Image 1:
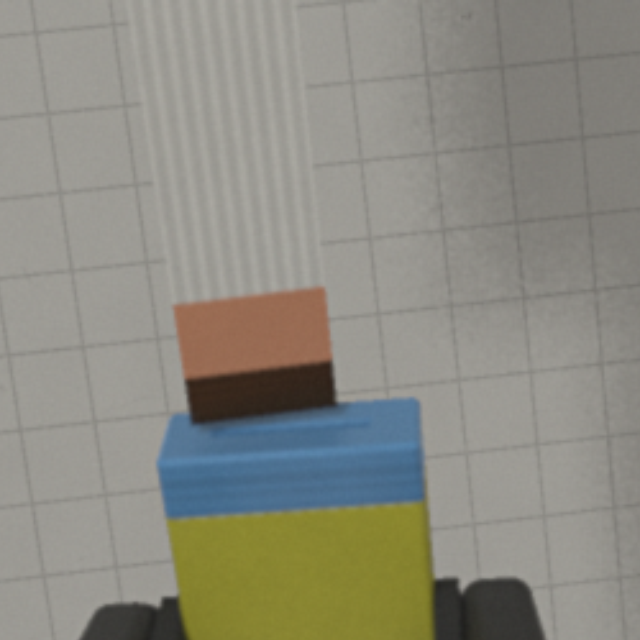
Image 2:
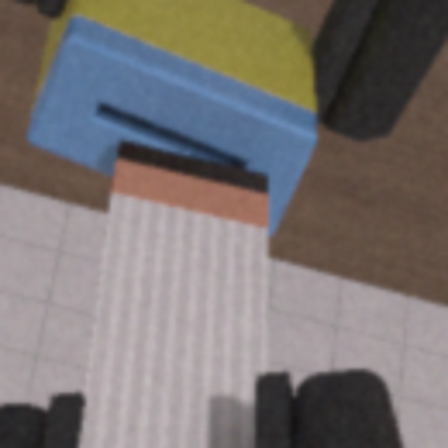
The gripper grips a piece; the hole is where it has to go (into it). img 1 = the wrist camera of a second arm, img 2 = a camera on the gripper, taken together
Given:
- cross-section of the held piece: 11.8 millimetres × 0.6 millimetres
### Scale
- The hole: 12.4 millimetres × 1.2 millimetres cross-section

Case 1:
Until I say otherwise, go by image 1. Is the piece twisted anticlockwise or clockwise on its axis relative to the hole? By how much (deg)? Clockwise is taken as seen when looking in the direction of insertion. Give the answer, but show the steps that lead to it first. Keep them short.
Across its tip, its midline runs from (190, 424) to (337, 405)
Matched to the hole, that would run from (191, 419) to (337, 410)
So it's rolled about 9° anticlockwise
Final answer: anticlockwise, 9 degrees

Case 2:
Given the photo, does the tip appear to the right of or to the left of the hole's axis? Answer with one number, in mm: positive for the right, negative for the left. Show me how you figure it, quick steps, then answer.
Tip at (264, 415), hole at (290, 427)
Gap along the axis ≈ 1.1 mm
Pushed straight in, it lands at (266, 427)
Its miss has a component of 24.2 px to the left
Scale that way ≈ 12.47 px/mm
Offset = 24.2 / 12.47 = 1.9 mm
Final answer: -1.9

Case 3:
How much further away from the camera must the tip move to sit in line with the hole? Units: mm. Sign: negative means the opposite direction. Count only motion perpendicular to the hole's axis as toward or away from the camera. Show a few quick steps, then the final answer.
Image 1: tip at (264, 415), hole at (290, 427)
Image 2: tip at (193, 160), hole at (171, 140)
Let g be the gap along the axis, d the offset away from image 1's camera, and s the offset to the right in image 1
s ≈ -1.9 mm
In image 1 it looks 1.2 mm out along the axis: 0.92 g + 0.4 d = 1.2
In image 2 it looks 1.3 mm out along the axis: 0.38 g + 0.91 d - 0.17 s = 1.3
Solving: g = 1.0 mm, d = 0.6 mm
Final answer: -0.6
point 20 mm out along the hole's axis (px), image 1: (259, 178)
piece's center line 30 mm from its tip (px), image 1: (214, 23)
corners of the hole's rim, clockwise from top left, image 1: (214, 429), (367, 419), (367, 425), (212, 436)
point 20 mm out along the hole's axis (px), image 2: (162, 250)
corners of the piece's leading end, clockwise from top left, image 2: (119, 138), (268, 174), (266, 181), (118, 145)
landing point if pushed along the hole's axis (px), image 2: (193, 154)
